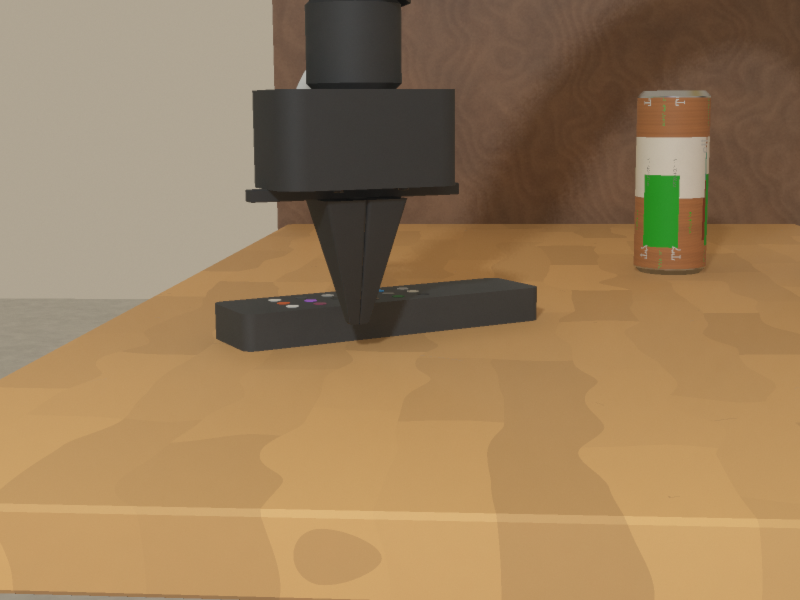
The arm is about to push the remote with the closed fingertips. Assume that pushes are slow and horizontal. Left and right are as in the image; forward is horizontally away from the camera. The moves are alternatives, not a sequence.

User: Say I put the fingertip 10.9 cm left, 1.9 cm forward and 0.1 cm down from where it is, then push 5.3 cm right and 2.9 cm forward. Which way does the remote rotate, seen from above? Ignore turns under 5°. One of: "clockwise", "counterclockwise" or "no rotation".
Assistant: no rotation

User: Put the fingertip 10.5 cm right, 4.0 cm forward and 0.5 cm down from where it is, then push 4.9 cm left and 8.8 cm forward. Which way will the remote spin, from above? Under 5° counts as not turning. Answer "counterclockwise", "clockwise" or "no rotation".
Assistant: counterclockwise

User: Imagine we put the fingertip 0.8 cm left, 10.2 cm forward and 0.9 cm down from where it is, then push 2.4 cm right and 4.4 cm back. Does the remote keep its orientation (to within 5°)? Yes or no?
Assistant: Yes

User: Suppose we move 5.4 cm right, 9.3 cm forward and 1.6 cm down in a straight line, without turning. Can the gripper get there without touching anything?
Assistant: No.

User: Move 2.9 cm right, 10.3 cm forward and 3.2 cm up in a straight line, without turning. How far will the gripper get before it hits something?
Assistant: All the way

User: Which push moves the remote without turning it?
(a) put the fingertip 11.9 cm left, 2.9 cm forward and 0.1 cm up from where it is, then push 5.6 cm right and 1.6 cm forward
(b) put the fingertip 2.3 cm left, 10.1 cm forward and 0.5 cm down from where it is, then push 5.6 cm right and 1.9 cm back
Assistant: (a)
